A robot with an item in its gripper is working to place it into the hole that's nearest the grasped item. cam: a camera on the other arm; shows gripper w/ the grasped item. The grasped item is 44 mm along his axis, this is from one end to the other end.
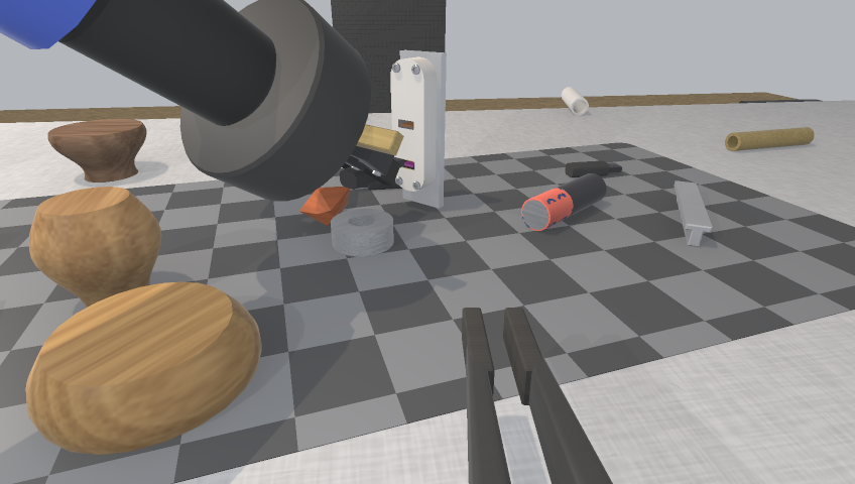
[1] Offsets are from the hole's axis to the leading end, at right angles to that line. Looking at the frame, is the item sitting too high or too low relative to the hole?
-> Too high

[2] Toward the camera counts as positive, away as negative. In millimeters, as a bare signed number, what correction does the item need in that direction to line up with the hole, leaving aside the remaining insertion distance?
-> -3.5

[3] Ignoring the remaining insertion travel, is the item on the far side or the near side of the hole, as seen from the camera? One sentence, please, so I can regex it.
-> It is on the near side.
